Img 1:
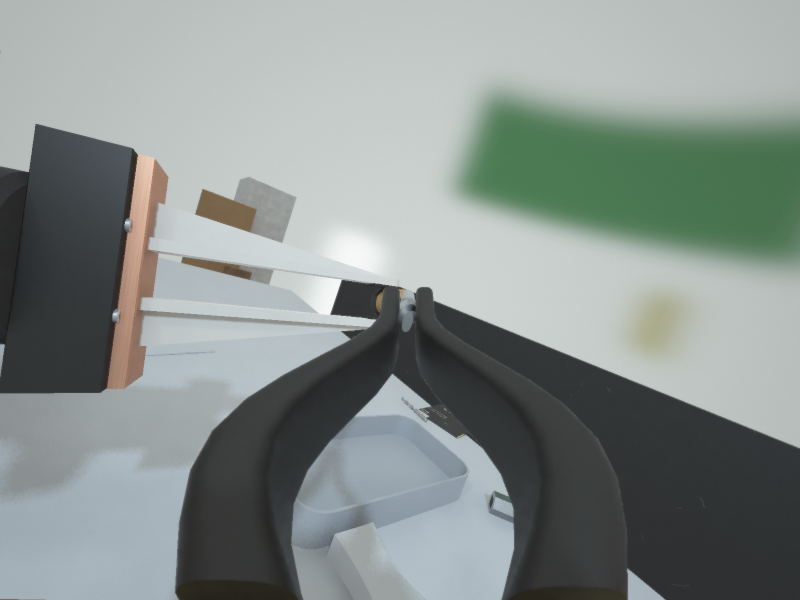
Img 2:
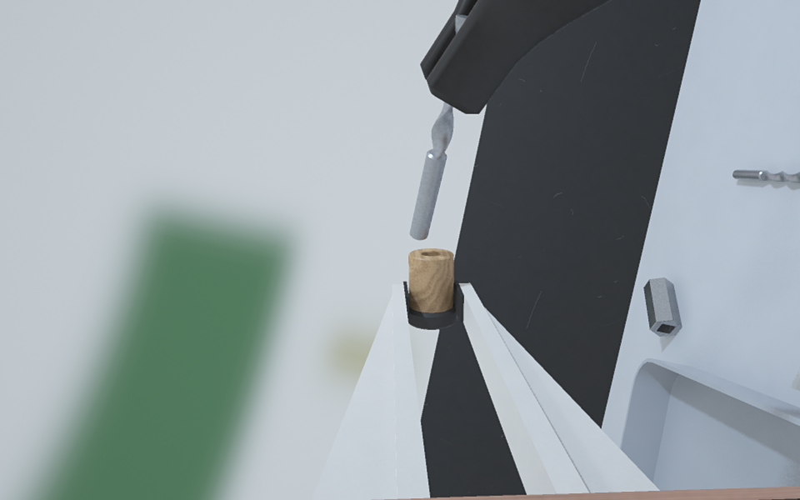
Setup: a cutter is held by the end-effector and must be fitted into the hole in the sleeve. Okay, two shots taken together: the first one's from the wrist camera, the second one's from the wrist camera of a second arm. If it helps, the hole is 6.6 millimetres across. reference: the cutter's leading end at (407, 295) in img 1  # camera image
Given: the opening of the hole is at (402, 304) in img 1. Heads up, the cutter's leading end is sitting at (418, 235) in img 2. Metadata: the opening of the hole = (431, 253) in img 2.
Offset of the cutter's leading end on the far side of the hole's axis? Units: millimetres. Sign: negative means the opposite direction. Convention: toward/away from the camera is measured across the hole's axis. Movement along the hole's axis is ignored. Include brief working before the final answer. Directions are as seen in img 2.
Img 2: leading end at (418, 235), hole at (431, 253)
Img 1: leading end at (407, 295), hole at (402, 304)
Let g be the gap along the axis, d the offset away from img 2's camera, and s the offset to the right in img 2
s ≈ -4.3 mm
In img 2 it looks 5.9 mm out along the axis: 0.97 g + 0.25 d = 5.9
In img 1 it looks 2.2 mm out along the axis: 0.43 g + 0.89 d - 0.12 s = 2.2
Solving: g = 6.4 mm, d = -1.2 mm
So: -1.2
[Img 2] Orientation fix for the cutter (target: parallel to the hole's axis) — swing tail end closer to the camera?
No
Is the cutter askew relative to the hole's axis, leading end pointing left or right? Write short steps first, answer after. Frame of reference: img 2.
Leading end at (418, 235)
30 mm back along its center line: (436, 156)
If it were straight, that would be at (418, 143)
The difference has a component of 18.1 px right
At about 3.26 px/mm, that's 18.1 / 3.26 = 5.6 mm
Its tail end leans asin(5.6 / 30) = 11° that way, so its leading end points left
So: Left
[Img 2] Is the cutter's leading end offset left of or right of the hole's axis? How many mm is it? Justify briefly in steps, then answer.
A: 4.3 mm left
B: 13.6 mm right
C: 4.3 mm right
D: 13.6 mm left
Leading end at (418, 235), hole at (431, 253)
Gap along the axis ≈ 6.4 mm
Pushed straight in, it lands at (418, 254)
Its miss has a component of 12.7 px left
Scale that way ≈ 2.97 px/mm
Offset = 12.7 / 2.97 = 4.3 mm
So: A
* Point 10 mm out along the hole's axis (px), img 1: (411, 305)
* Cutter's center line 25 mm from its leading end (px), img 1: (407, 302)
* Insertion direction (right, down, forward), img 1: [-0.45, -0.03, 0.89]
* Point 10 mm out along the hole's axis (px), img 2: (431, 224)
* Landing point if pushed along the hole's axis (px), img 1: (402, 295)
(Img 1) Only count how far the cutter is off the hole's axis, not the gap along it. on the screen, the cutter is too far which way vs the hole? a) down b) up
b
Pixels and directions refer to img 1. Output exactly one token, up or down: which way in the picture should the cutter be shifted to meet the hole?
down
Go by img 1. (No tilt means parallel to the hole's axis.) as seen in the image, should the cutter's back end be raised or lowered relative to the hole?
it should be raised.
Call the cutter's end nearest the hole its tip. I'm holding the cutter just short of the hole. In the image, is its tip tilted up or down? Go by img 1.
Up
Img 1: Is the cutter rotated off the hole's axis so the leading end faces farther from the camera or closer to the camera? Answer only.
Farther
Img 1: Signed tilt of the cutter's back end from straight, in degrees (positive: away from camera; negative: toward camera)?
-26°
